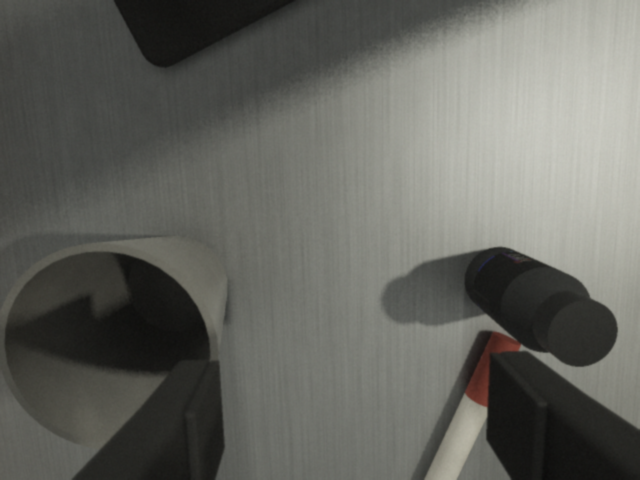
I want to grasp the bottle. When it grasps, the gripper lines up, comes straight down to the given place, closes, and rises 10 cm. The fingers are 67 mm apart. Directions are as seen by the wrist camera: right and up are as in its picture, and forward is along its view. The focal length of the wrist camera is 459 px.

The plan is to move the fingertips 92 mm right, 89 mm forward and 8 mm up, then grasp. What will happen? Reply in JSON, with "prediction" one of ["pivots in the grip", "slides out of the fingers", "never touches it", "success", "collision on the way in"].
{"prediction": "success"}

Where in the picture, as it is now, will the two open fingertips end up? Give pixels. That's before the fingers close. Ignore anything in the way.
(471, 314) and (619, 310)

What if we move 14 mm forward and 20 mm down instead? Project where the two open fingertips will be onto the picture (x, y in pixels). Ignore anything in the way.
(233, 457) and (468, 449)

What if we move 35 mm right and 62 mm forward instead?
(347, 346) and (519, 341)

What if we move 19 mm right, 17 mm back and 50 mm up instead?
(294, 197) and (602, 190)
